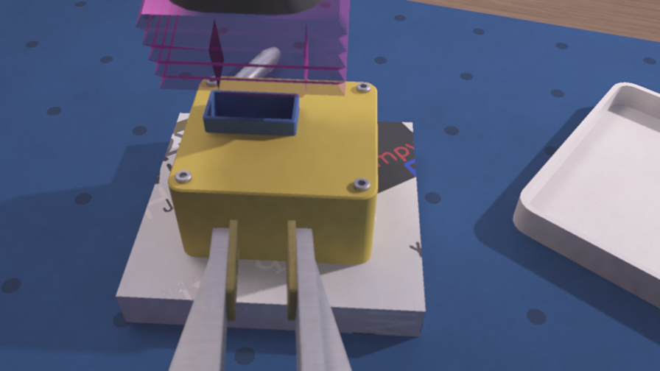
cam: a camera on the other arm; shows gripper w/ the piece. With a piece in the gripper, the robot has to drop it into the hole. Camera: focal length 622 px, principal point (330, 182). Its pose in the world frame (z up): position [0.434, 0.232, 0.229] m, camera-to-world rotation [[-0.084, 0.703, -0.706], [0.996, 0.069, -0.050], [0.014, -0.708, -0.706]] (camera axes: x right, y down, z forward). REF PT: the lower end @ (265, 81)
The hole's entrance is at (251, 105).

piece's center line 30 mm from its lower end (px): (256, 22)
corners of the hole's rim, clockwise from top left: (213, 91), (295, 94), (291, 119), (206, 115)
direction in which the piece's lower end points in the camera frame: [0.00, 0.48, 0.88]
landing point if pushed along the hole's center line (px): (266, 102)
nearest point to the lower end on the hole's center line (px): (249, 84)
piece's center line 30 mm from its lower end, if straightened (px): (259, 5)
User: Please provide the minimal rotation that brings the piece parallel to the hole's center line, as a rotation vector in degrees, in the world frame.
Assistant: [0, -16, 0]
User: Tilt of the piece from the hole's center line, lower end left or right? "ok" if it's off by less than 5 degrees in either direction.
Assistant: ok
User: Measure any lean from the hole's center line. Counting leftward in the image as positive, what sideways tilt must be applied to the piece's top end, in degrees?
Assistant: -3°
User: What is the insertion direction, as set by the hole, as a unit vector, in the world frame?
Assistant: [0.00, 0.00, -1.00]
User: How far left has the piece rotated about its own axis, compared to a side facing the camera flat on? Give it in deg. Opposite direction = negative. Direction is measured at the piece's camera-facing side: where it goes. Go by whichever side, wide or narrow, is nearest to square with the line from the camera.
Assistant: 13
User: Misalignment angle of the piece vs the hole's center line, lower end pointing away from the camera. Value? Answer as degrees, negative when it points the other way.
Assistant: 16
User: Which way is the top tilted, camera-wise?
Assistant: Toward the camera.
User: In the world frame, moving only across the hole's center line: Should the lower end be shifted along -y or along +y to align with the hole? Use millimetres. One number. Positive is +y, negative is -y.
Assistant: -5.1
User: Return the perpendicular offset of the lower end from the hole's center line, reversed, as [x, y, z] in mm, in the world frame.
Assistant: [1.9, -5.1, 0.0]
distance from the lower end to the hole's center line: 5.5 mm
